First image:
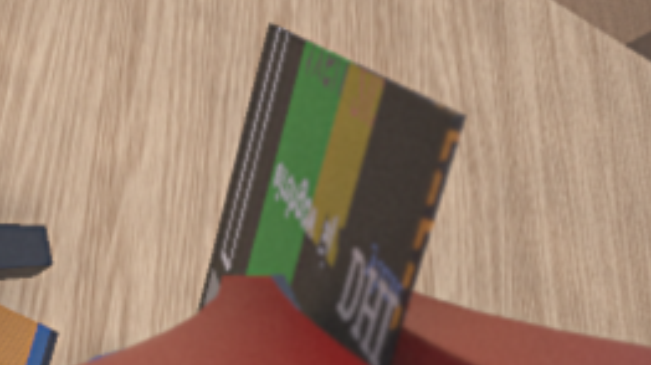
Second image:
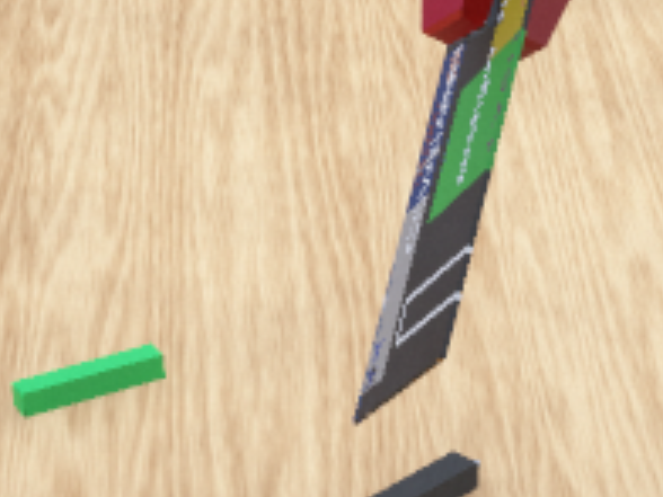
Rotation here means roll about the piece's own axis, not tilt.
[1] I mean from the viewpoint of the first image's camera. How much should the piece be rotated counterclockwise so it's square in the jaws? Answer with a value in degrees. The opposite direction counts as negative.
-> 12

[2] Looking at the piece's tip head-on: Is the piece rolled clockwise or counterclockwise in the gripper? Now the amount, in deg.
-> 12° counterclockwise
